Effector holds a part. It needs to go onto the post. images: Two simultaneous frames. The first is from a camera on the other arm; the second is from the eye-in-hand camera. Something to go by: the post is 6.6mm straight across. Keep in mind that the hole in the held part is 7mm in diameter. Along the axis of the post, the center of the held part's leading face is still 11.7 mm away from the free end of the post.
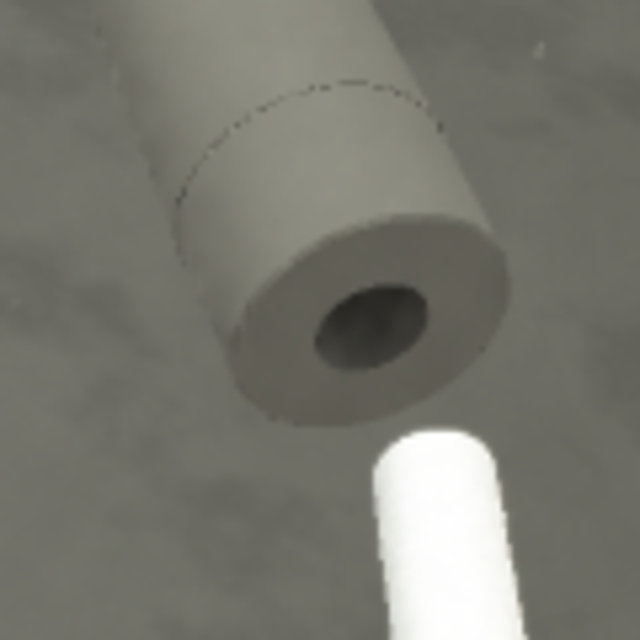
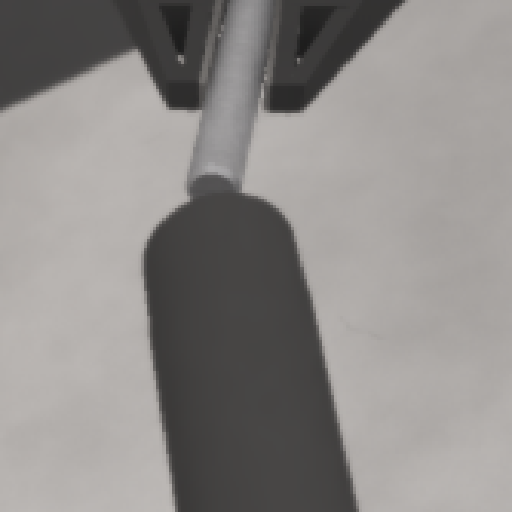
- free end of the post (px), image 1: [432, 466]
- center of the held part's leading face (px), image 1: [372, 328]
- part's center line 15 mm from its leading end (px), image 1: [295, 163]
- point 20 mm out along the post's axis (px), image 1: [398, 240]
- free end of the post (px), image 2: [212, 191]
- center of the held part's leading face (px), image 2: [218, 257]
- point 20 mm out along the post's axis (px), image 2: [187, 308]
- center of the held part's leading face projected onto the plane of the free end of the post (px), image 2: [232, 191]
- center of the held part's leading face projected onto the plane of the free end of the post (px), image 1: [390, 465]

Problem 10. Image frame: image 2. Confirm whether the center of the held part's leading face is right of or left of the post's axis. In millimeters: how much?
2.2 mm right

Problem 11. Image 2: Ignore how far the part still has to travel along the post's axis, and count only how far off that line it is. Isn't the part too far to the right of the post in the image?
Yes

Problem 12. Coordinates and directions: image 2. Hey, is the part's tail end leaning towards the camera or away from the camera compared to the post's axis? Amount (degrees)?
7° towards

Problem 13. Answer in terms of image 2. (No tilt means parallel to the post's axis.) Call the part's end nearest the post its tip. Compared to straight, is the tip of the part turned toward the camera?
No

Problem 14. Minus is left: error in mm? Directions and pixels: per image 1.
-2.2 mm
